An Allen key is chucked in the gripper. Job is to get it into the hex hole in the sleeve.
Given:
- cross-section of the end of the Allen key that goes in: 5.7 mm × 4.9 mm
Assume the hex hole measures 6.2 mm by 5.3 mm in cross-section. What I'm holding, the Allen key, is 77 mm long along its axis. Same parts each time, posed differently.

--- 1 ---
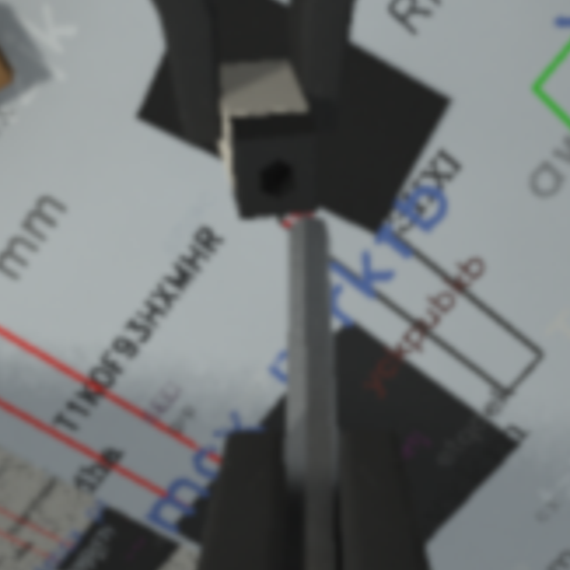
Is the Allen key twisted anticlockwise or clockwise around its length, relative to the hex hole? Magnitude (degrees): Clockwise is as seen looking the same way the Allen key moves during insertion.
13° anticlockwise
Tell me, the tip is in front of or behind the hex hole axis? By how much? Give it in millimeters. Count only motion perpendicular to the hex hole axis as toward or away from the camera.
1.7 mm behind
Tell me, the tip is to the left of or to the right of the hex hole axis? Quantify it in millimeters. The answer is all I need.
1.7 mm right
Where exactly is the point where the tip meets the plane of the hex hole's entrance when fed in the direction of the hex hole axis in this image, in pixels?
(293, 185)
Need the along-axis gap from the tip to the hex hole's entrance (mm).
12.3

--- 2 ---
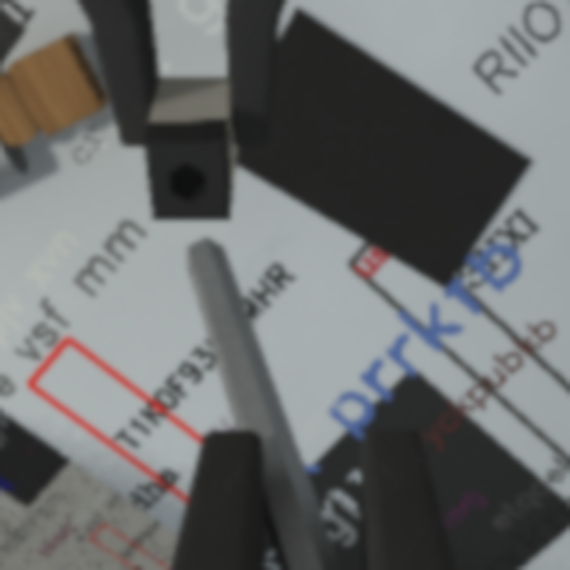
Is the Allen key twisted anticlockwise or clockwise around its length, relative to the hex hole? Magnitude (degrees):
8° clockwise
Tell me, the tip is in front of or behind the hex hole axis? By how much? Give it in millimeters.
1.3 mm behind
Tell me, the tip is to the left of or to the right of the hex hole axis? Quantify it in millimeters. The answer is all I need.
3.9 mm right
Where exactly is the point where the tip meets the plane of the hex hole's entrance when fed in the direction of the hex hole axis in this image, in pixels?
(212, 196)
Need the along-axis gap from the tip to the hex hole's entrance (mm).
17.4

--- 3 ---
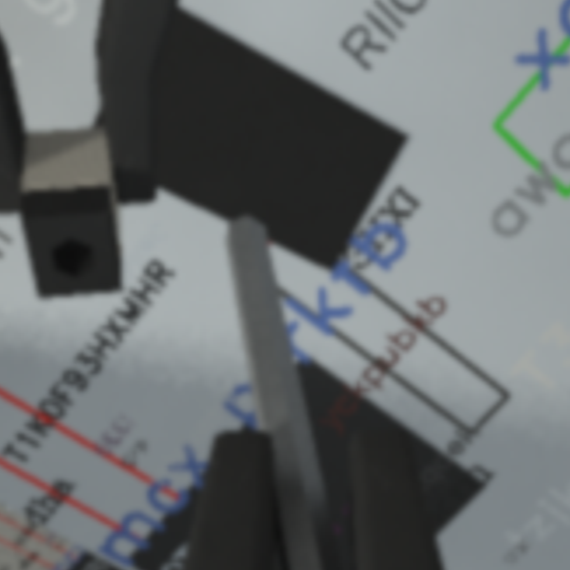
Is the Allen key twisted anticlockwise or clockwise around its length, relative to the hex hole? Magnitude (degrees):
10° clockwise
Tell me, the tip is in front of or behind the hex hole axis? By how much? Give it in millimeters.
2.9 mm in front
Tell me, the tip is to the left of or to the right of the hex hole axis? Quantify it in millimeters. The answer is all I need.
22.9 mm right
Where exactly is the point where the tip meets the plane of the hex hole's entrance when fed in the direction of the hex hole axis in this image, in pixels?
(244, 230)
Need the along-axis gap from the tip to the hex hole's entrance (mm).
0.6

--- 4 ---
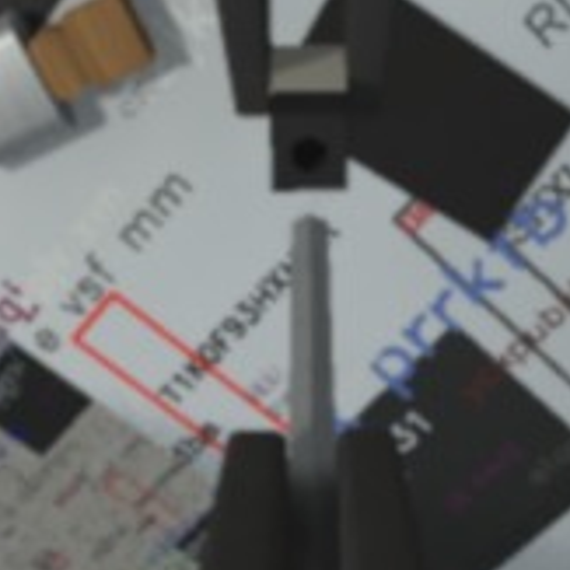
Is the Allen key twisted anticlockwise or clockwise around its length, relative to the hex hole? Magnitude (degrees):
0°
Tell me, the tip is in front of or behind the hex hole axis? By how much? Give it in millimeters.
0.0 mm
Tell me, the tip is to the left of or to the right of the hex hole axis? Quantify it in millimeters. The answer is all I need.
0.0 mm
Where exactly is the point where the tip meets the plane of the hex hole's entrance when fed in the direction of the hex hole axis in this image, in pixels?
(309, 154)
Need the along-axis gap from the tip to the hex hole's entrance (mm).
21.4

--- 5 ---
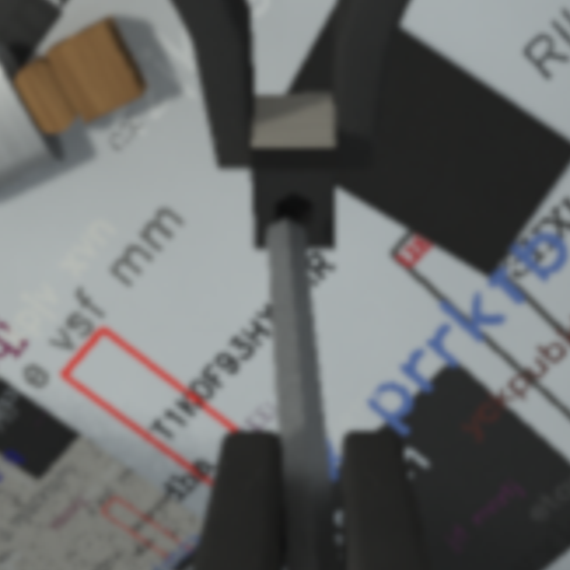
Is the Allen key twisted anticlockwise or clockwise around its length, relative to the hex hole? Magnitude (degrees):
4° clockwise
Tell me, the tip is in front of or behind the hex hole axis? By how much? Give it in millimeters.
0.4 mm behind
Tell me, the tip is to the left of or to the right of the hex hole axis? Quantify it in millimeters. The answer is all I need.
1.1 mm left
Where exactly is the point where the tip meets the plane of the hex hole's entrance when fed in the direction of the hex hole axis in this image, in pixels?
(286, 215)
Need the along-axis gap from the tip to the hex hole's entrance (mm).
5.7

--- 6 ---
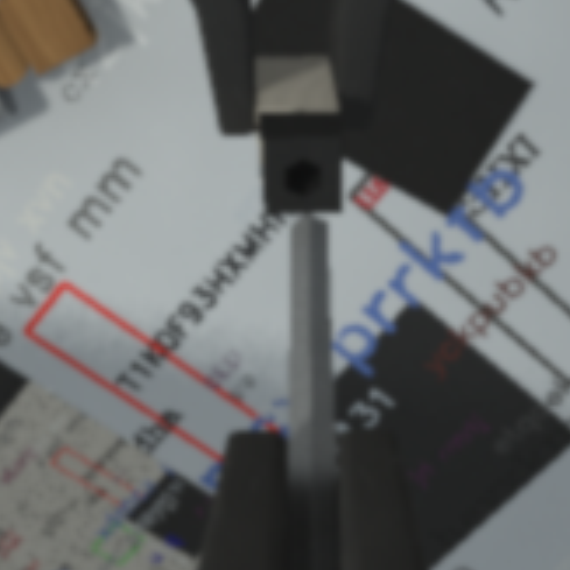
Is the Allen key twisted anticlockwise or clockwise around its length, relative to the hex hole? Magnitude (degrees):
2° anticlockwise
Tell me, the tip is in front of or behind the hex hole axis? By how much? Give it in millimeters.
0.0 mm
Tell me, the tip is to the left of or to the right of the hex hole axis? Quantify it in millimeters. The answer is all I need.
0.1 mm left
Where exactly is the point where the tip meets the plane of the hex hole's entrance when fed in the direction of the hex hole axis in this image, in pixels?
(302, 178)
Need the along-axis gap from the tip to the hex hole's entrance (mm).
13.3

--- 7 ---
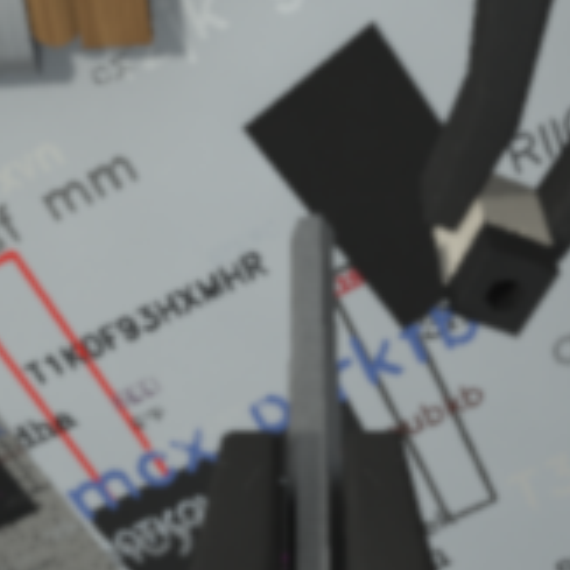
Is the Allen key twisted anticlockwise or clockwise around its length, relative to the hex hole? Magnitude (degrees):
0°
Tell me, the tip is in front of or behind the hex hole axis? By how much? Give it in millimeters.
17.3 mm in front
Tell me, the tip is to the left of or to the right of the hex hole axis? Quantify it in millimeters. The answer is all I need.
25.4 mm left
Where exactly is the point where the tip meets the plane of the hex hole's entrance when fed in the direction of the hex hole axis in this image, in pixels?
(311, 219)
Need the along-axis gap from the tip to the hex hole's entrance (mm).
2.8

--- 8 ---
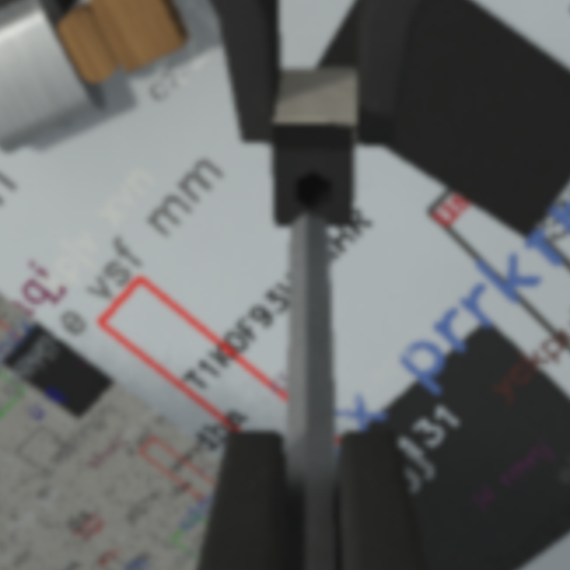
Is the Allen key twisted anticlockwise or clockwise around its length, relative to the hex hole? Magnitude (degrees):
12° anticlockwise
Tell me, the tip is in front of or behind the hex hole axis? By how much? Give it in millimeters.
0.1 mm in front
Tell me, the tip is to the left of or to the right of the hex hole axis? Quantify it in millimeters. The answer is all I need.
0.0 mm
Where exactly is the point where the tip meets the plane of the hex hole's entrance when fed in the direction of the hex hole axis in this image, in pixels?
(313, 190)
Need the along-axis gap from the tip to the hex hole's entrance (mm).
10.3
